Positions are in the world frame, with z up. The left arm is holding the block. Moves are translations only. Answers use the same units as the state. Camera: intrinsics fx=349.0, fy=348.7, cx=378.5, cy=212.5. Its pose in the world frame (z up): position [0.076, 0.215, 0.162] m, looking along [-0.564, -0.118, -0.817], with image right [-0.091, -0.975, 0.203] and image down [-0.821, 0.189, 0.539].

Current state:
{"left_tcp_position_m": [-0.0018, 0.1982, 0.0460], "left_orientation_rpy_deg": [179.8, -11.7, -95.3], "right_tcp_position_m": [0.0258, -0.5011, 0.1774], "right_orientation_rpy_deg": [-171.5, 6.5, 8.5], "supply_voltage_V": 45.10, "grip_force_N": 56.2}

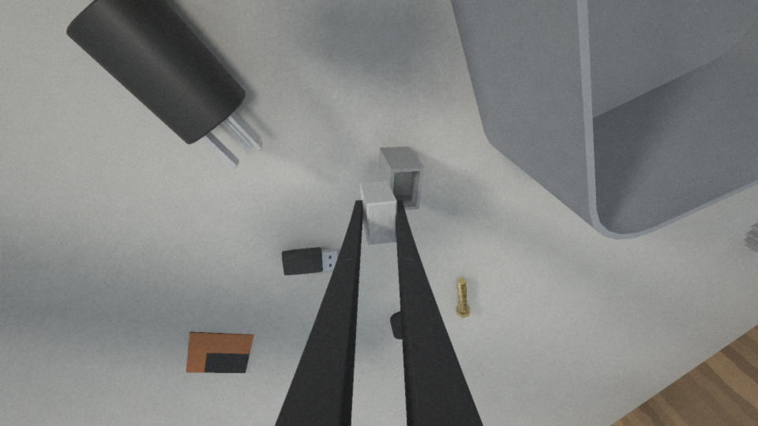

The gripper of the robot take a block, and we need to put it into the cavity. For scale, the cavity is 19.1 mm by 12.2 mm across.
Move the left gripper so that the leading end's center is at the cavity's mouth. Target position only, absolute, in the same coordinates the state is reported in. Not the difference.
[-0.0077, 0.1809, 0.0325]
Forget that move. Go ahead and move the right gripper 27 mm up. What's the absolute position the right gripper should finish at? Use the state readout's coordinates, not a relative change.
[0.0258, -0.5011, 0.2044]
